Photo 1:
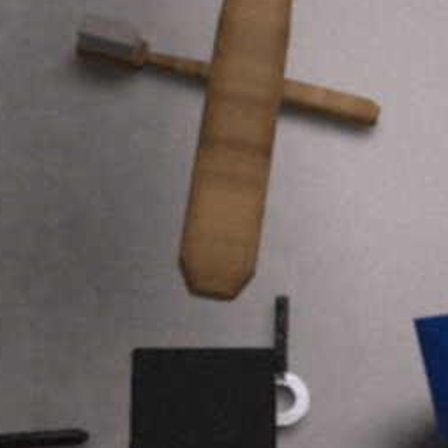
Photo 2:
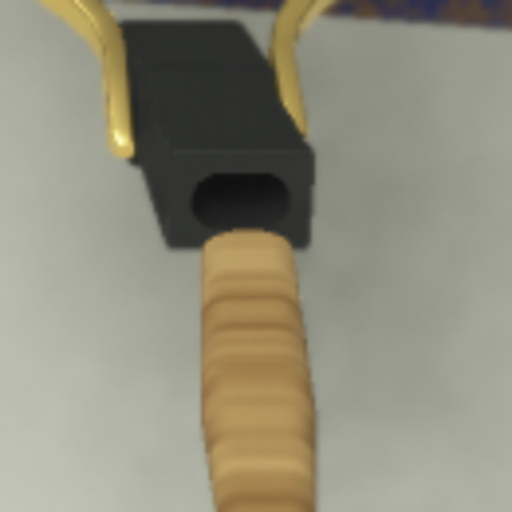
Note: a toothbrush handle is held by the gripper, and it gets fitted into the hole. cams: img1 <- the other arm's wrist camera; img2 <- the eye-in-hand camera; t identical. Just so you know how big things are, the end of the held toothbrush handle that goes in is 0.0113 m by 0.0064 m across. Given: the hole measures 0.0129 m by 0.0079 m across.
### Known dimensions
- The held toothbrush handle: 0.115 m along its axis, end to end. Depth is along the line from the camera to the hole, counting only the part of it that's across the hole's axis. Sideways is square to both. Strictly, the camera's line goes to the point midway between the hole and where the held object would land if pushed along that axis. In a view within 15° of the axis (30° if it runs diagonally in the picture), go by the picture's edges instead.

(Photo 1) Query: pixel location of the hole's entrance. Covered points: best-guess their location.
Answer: [204, 360]
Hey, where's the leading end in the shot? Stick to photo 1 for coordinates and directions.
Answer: [211, 295]
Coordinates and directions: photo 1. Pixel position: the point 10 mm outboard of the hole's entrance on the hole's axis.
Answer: [205, 292]
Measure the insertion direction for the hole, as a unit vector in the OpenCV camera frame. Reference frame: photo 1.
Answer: [0.00, 0.97, -0.26]
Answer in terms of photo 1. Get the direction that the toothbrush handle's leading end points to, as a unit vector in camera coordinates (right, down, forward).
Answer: [-0.14, 0.95, -0.27]
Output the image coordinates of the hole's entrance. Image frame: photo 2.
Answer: [240, 201]
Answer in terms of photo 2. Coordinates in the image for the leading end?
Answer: [246, 245]
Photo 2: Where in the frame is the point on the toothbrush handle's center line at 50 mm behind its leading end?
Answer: [261, 449]
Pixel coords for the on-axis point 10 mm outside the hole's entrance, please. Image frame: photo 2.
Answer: [254, 230]
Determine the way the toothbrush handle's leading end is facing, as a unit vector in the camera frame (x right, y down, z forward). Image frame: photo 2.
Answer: [0.14, -0.28, 0.95]
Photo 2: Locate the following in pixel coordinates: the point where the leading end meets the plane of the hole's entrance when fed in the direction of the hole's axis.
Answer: [232, 215]
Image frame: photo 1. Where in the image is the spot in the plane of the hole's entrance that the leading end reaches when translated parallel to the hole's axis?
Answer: [211, 364]
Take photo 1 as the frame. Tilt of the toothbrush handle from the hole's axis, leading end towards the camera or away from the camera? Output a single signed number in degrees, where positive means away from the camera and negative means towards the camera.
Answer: 0
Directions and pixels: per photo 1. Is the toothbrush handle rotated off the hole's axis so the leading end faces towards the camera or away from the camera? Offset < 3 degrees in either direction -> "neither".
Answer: neither
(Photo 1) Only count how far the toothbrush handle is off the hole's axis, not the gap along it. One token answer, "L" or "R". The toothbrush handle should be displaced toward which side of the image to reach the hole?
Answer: L
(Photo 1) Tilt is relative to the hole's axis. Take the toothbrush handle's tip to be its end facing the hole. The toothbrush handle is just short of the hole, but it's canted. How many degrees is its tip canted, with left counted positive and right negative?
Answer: +8°
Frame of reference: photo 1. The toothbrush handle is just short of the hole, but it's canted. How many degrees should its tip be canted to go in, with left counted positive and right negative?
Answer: -8°
